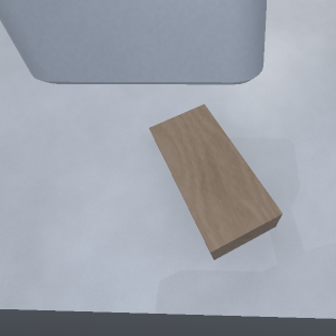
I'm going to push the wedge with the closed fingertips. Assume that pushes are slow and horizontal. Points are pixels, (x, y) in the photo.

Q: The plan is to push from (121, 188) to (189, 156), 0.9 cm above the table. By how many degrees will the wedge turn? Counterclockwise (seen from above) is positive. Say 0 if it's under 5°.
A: -22
